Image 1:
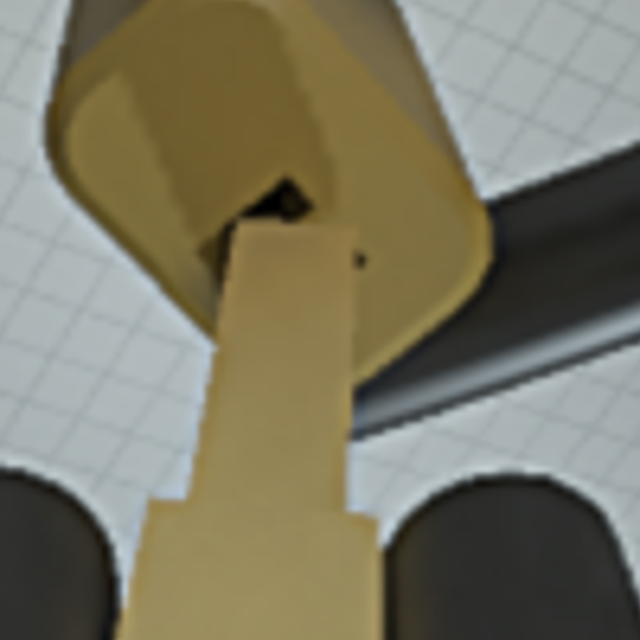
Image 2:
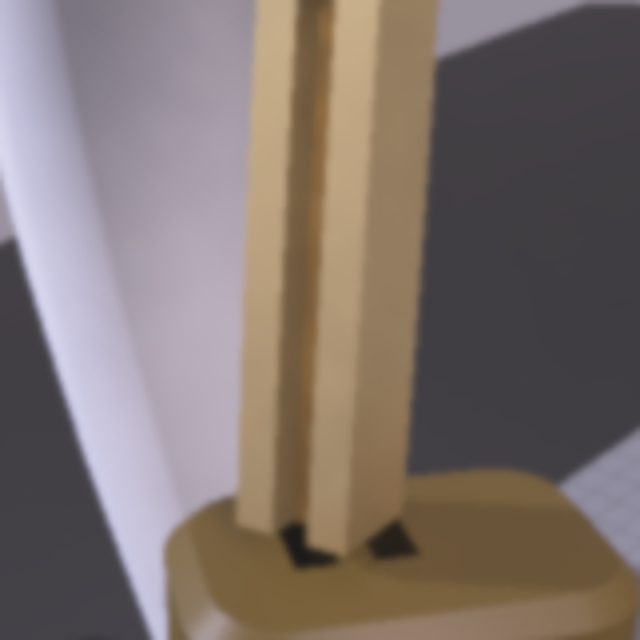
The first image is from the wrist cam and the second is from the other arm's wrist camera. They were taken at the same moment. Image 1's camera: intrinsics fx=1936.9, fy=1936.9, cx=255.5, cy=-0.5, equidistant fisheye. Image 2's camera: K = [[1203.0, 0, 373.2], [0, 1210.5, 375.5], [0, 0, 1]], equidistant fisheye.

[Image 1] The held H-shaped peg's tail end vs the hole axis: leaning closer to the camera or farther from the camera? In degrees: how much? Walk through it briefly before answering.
If it were straight, the held H-shaped peg would be seen about 23° from end-on
It's seen about 24° from end-on
Its tail end leans 24 - 23 = 1° farther from the camera, so its tip points closer to the camera
Final answer: 1 deg farther
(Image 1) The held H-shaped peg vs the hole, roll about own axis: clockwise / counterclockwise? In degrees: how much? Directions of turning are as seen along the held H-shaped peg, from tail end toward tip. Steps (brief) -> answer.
Across its tip, its midline runs from (234,273) to (352,282)
Matched to the hole, that would run from (248,312) to (338,243)
So it's rolled about 44° clockwise
Final answer: 44 deg clockwise
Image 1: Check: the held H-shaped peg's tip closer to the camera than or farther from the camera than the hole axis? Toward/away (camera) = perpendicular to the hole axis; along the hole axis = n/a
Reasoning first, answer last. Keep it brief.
Image 1: tip at (293,278), hole at (280,256)
Image 2: tip at (320,518), hole at (341,530)
Let g be the gap along the axis, d the offset away from image 1's camera, and s the offset to the right in image 1
s ≈ 0.7 mm
In image 1 it looks 1.7 mm out along the axis: 0.38 g + 0.92 d - 0.01 s = 1.7
In image 2 it looks 0.8 mm out along the axis: 0.87 g + 0.15 d - 0.47 s = 0.8
Solving: g = 1.1 mm, d = 1.4 mm
Final answer: Farther
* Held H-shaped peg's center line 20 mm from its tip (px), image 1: (280,400)
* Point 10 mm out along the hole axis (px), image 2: (346,408)
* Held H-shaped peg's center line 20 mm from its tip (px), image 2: (335,252)
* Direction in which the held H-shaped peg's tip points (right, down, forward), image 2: [-0.06, 0.96, 0.29]
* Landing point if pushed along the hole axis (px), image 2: (320,531)
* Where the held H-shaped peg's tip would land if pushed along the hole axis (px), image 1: (292,272)
